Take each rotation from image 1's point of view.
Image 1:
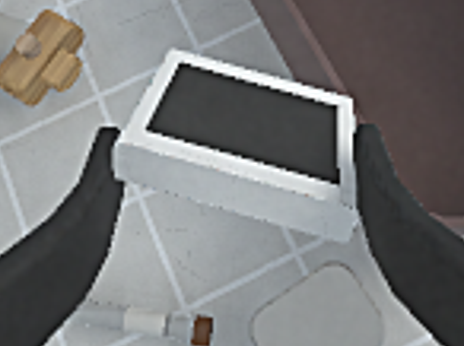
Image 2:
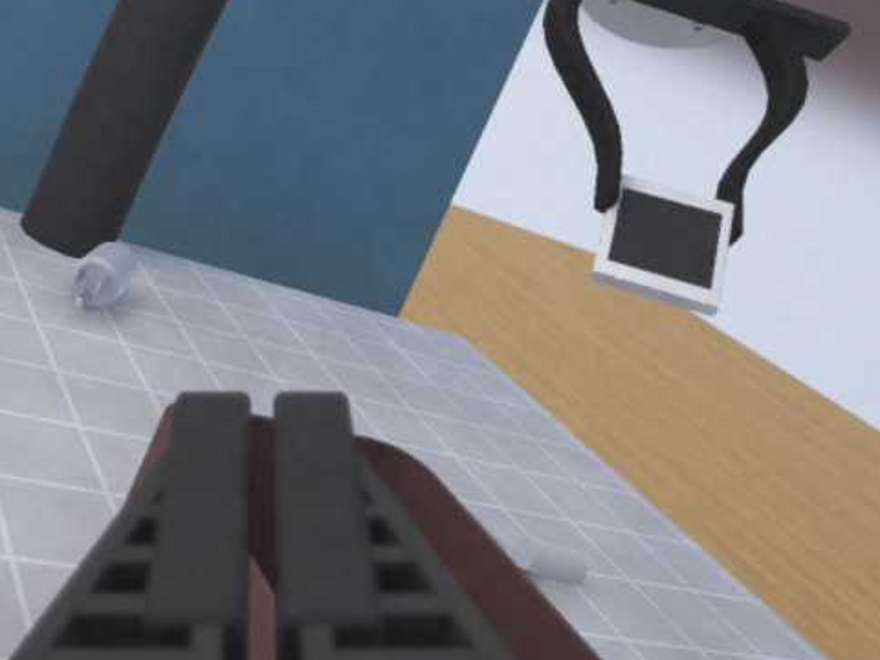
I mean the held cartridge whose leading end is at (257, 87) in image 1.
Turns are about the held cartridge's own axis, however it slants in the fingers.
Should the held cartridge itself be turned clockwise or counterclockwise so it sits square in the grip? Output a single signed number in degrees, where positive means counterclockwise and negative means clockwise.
15

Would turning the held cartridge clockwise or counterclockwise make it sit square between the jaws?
Counterclockwise
